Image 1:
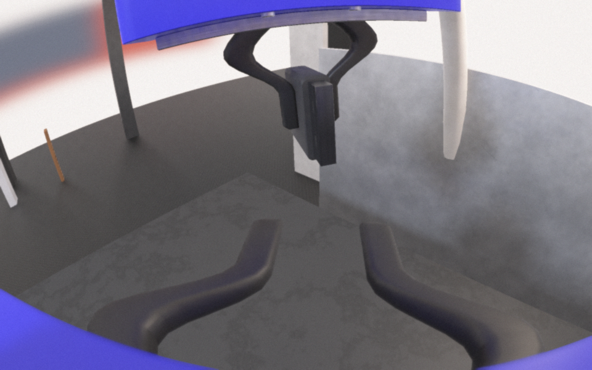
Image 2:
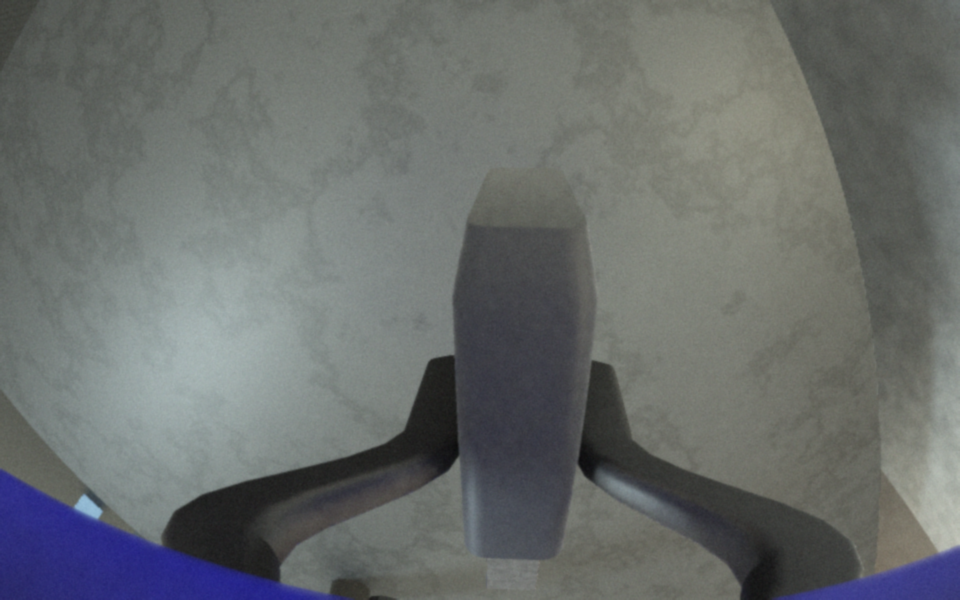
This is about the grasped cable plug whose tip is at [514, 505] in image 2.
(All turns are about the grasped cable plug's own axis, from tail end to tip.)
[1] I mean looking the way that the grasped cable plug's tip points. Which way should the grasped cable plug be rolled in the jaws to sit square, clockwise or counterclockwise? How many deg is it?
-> Clockwise, 1°
